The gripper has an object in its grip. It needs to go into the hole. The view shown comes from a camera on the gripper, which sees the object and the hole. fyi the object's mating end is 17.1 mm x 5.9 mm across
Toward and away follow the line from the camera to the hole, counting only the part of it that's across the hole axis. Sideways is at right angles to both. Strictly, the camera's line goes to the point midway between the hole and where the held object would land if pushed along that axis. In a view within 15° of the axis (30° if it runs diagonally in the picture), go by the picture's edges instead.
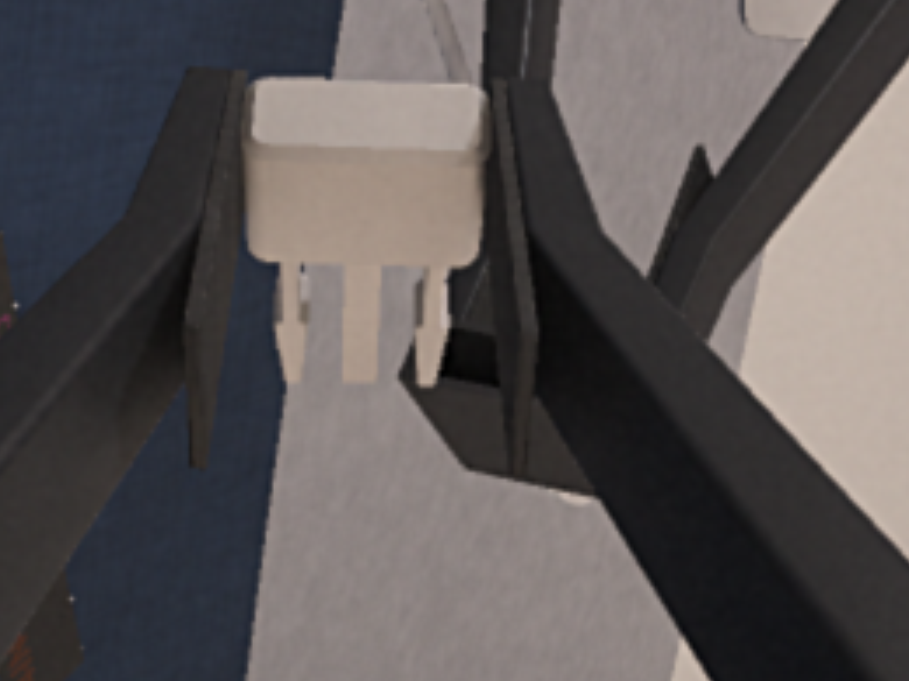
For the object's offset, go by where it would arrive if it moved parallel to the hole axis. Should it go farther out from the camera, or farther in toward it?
Farther out from the camera, 7.8 mm.
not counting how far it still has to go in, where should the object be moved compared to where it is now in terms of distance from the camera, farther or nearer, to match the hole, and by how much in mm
farther, 7.8 mm
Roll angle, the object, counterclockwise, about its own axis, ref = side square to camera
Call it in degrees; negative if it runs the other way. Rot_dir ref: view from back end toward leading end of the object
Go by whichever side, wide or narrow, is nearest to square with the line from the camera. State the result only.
0
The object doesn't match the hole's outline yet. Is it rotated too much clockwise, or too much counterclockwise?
It's rotated too much counterclockwise.
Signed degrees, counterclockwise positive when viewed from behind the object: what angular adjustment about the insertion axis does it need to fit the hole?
-22
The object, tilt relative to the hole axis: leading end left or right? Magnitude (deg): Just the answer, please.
Left, 18°
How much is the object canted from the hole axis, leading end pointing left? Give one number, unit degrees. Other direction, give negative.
+18
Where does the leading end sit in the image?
(360, 359)
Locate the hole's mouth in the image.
(486, 359)
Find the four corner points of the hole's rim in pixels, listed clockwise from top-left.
(430, 322), (564, 348), (546, 398), (410, 370)
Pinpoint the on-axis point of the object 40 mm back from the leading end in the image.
(366, 125)
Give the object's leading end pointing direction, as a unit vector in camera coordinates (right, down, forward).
[-0.09, 0.68, 0.73]
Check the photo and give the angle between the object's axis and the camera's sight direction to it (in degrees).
30°
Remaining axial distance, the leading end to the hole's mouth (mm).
25.0 mm
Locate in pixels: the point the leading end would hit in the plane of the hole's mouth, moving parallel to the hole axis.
(436, 460)
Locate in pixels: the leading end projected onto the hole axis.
(418, 249)
